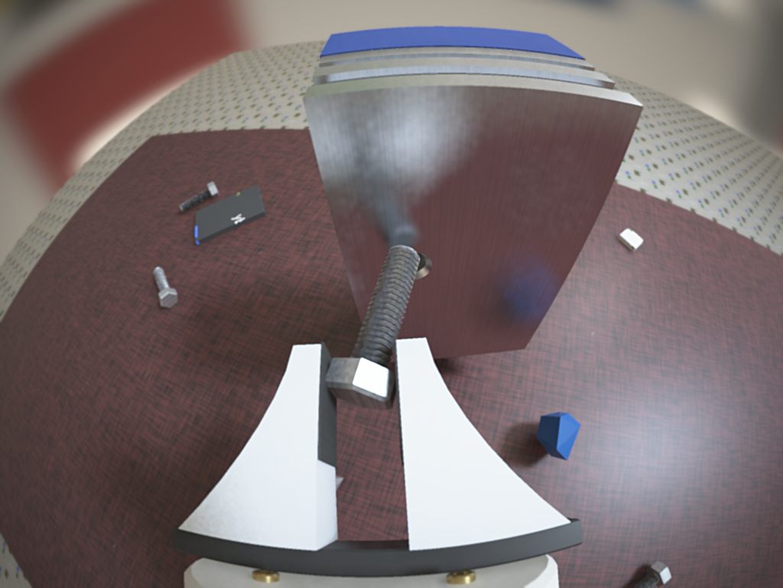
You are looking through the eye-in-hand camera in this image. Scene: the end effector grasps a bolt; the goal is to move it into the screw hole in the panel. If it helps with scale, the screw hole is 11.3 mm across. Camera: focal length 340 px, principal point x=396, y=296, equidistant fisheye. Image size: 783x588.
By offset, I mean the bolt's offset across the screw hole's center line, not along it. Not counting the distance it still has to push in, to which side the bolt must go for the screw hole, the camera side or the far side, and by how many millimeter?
To the far side, 9.3 mm.

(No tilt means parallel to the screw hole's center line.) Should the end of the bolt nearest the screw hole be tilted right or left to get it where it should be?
left

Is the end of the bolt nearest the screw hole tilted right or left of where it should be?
right

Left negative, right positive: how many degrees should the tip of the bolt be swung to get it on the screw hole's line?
-18°

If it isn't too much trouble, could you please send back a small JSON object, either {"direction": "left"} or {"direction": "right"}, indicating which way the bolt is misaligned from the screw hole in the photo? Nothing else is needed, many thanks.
{"direction": "left"}
